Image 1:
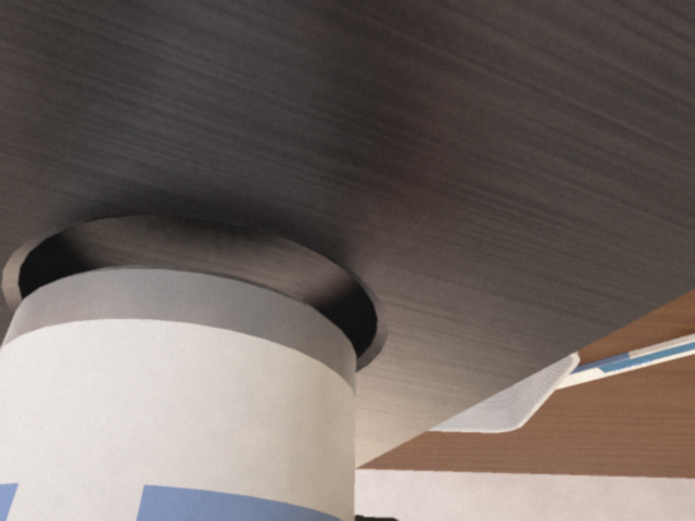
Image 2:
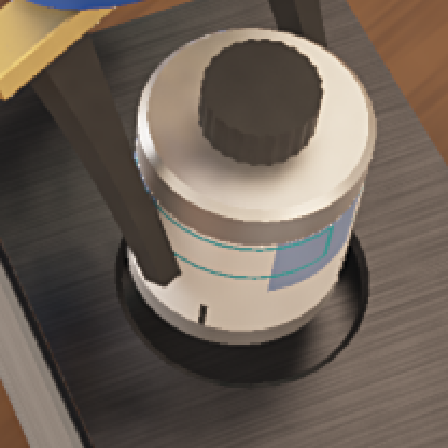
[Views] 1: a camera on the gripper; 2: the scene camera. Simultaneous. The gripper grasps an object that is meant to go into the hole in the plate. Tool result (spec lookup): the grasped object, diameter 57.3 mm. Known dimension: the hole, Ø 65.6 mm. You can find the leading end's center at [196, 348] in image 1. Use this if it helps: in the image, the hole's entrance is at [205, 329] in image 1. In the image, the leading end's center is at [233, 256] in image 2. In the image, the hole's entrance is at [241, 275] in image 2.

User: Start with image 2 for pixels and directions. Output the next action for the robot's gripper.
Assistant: Move the object 3.3 mm right. Then push it straight in.
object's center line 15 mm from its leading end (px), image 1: [180, 432]
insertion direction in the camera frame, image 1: [0.02, -0.82, 0.57]
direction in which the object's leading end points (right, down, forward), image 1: [0.02, -0.82, 0.57]
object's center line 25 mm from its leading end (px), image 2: [241, 205]
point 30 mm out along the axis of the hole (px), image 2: [253, 216]
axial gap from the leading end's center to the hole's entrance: 5.8 mm
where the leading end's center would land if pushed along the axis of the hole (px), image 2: [231, 267]
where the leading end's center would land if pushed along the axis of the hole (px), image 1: [201, 319]
